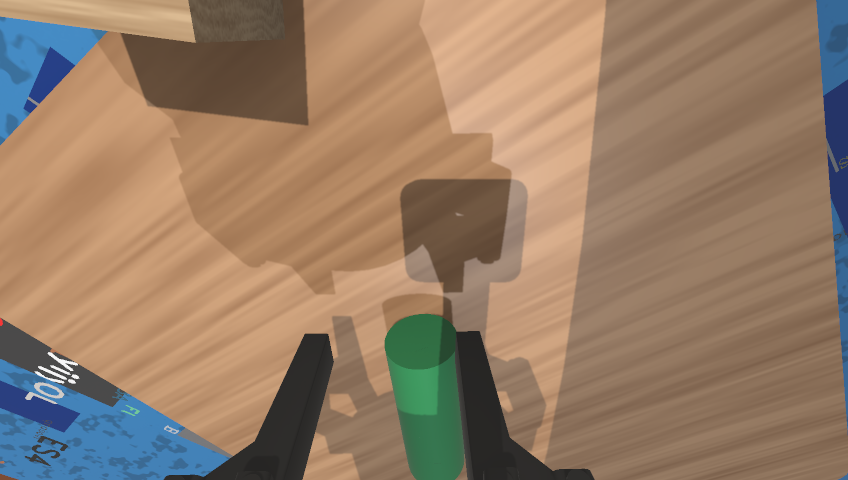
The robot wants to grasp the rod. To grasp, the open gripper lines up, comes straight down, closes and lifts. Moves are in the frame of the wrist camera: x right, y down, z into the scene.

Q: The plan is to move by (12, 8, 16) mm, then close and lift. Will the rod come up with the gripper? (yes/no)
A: yes
